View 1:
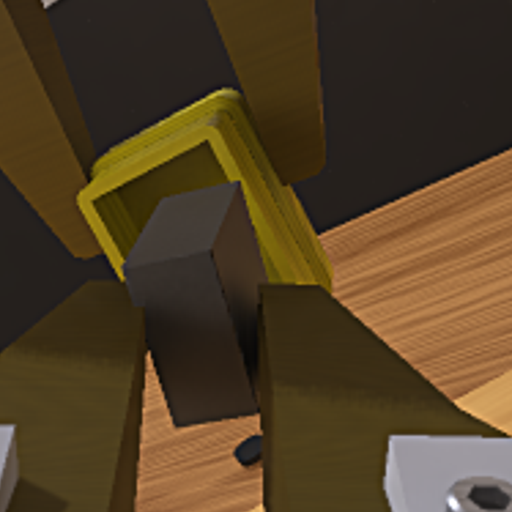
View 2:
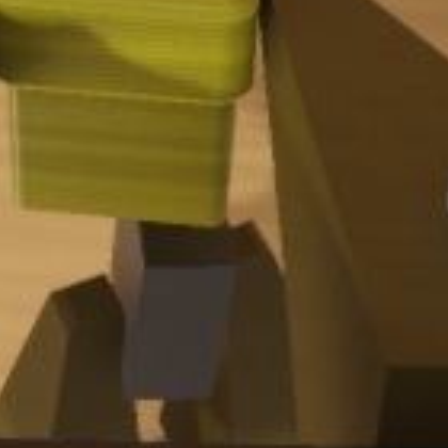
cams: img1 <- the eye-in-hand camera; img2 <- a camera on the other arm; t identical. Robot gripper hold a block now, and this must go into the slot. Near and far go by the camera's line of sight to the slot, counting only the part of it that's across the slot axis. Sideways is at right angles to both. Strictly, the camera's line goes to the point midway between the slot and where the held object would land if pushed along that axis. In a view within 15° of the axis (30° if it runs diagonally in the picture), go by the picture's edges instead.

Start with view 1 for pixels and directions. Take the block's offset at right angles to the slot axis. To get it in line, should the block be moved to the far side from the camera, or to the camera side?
To the far side from the camera, 4 mm.

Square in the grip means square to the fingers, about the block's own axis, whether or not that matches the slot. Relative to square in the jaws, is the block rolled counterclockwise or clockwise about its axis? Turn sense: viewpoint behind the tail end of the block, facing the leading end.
Counterclockwise

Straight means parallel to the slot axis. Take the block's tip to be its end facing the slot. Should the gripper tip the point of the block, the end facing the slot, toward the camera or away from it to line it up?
Away from it

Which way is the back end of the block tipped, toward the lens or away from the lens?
Away from the lens

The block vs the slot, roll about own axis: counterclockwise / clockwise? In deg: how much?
Clockwise, 13°

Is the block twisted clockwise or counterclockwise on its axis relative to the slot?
Clockwise
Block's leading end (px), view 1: (222, 262)
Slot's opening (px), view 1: (197, 261)
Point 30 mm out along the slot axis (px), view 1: (160, 342)
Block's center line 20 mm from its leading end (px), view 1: (193, 338)
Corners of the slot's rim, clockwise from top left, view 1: (90, 200), (207, 139), (304, 322), (188, 376)
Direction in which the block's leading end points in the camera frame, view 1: [0.20, -0.41, 0.89]
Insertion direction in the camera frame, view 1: [0.16, -0.30, 0.94]
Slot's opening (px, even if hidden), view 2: (135, 123)
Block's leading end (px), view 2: (179, 196)
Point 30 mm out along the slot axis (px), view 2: (132, 341)
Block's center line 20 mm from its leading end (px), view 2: (158, 325)
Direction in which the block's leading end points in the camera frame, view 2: [0.08, -0.80, -0.60]
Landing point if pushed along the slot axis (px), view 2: (182, 128)
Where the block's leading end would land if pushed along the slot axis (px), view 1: (230, 243)

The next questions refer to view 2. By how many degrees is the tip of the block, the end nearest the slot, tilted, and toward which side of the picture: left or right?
5° to the right

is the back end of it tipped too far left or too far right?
left
